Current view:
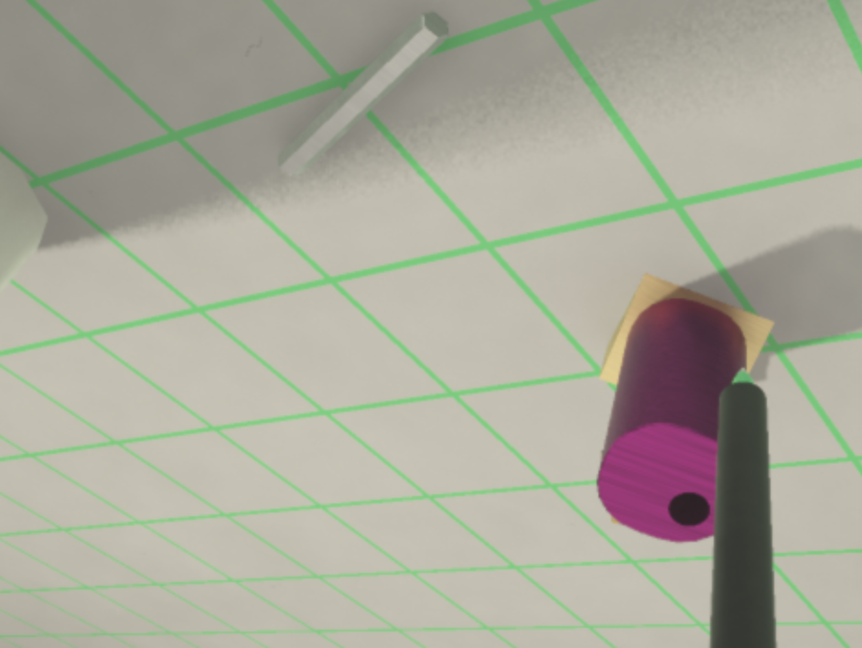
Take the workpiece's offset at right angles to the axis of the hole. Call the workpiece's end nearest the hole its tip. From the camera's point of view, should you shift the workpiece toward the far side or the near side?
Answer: The far side
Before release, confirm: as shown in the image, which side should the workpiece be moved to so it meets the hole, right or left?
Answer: Left
